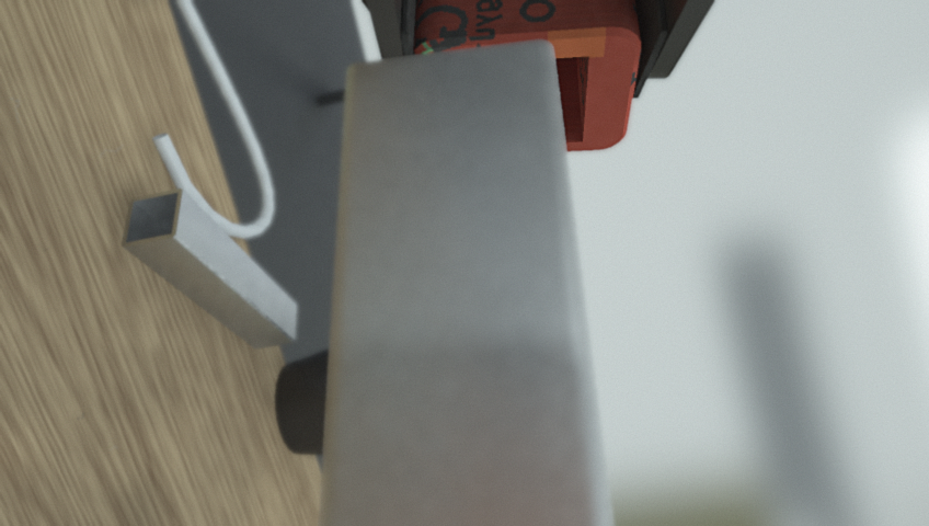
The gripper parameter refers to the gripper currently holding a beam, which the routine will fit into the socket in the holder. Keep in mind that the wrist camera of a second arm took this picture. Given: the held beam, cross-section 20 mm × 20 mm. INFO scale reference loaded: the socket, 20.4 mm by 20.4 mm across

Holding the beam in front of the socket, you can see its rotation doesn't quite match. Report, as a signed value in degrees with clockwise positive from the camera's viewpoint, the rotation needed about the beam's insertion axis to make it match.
+2 degrees
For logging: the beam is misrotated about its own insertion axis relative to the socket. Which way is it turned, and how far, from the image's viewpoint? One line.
counterclockwise 2 degrees
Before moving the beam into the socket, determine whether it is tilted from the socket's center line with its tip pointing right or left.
Left
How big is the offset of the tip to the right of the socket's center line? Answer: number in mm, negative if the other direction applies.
-7.7
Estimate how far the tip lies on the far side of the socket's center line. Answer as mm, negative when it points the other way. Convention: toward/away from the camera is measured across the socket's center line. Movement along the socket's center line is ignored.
-28.3
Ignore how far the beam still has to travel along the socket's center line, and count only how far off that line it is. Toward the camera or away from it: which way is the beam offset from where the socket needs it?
Toward
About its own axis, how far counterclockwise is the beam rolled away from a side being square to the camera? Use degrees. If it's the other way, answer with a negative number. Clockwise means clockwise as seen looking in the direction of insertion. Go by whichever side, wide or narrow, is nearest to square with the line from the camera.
7
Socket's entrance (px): [521, 106]
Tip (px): [461, 119]
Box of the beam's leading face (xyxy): [342, 37, 556, 181]
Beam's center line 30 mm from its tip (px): [472, 393]
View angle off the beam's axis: 51 degrees
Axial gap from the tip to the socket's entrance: 25.4 mm
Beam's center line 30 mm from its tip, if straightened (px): [454, 393]
